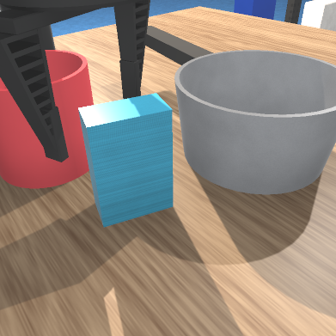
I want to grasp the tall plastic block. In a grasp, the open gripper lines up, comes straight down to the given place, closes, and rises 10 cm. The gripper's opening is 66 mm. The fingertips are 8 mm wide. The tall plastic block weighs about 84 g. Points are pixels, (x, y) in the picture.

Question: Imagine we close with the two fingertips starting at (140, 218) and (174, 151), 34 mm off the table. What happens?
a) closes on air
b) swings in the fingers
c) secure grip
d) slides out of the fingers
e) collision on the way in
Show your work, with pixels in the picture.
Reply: Way in: clear.
The fingers overlap it by 41 mm from their tips.
They meet a corner or a slope.
That's too steep for friction to hold.
Answer: d
